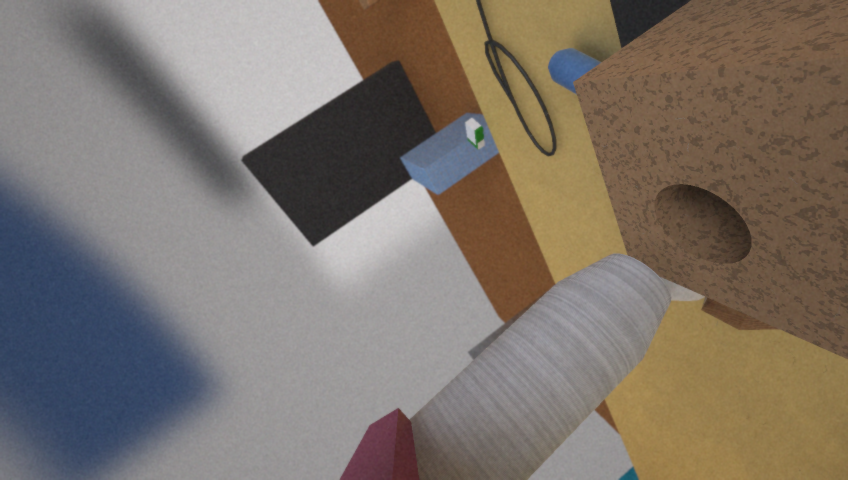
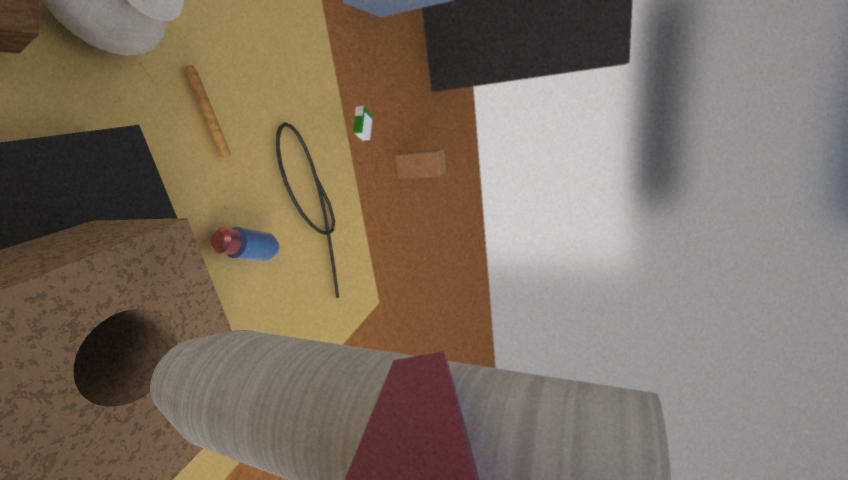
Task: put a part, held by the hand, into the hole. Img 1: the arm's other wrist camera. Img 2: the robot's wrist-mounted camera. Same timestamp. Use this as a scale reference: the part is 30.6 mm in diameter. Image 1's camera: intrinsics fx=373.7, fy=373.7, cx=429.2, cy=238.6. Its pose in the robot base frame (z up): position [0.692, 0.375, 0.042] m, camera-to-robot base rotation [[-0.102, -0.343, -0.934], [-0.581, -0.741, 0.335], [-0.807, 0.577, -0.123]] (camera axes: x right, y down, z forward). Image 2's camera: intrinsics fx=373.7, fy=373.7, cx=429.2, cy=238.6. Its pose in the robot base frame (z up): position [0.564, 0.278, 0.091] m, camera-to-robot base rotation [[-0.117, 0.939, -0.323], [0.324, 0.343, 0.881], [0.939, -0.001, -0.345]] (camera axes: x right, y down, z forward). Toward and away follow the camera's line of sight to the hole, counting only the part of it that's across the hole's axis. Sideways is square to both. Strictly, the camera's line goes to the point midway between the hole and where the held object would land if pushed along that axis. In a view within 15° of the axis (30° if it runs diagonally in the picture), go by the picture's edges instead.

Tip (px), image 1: [636, 280]
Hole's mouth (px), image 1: [697, 224]
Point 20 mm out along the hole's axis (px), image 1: [652, 260]
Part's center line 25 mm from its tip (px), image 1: [580, 335]
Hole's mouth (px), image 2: [131, 355]
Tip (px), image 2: [189, 375]
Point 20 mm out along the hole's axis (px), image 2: [173, 362]
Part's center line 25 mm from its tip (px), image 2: [247, 390]
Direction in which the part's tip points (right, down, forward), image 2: [-0.90, 0.00, 0.43]
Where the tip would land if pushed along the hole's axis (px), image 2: [123, 364]
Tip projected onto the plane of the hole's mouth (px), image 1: [706, 224]

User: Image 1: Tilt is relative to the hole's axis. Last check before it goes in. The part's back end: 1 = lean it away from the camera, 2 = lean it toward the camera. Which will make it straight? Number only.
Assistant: 1

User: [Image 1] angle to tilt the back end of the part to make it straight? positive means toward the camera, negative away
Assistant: -2°

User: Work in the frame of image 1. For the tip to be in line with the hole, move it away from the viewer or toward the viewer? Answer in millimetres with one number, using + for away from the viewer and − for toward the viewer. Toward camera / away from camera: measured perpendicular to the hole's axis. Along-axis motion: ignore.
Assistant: 2.5

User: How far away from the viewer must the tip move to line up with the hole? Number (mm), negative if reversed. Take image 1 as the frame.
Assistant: 2.5

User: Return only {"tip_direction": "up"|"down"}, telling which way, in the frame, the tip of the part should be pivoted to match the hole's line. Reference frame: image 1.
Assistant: {"tip_direction": "down"}

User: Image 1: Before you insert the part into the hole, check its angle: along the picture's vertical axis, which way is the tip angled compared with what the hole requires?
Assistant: Up

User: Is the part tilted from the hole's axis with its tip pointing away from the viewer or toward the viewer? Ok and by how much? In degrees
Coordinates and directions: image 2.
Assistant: 5° away

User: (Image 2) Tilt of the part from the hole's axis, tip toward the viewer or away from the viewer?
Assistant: Away
